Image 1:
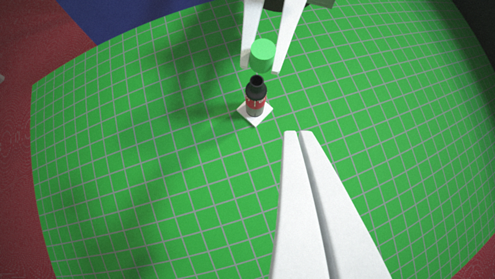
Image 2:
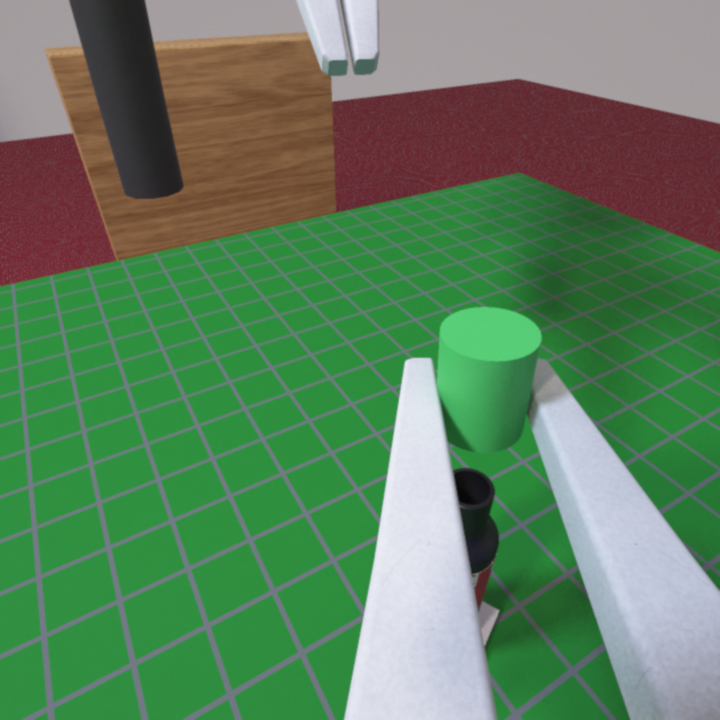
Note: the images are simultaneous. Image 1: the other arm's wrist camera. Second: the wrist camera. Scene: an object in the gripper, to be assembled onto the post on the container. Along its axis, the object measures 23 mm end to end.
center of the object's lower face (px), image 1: (260, 63)
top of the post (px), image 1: (256, 80)
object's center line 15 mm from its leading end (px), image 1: (262, 54)
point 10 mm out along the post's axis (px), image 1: (257, 75)
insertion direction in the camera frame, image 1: [0.01, 0.21, 0.98]
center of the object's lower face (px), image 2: (478, 422)
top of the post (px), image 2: (468, 487)
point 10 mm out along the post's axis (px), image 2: (474, 460)
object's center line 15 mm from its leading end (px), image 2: (485, 366)
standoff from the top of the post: 25.9 mm
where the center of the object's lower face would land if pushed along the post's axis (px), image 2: (463, 497)
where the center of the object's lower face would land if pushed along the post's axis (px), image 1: (259, 78)

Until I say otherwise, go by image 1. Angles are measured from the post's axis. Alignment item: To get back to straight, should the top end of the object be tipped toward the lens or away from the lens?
The top end should be tipped 2° away from the lens.

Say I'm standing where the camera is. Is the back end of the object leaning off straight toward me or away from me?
Toward

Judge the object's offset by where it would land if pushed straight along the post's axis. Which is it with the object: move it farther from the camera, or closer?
Move it closer to the camera, 2.9 mm.

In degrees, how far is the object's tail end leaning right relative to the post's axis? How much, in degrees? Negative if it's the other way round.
2

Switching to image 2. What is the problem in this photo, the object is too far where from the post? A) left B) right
A

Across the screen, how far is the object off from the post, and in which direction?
0.8 mm to the left

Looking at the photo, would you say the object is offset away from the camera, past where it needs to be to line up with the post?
No

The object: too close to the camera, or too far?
Too close
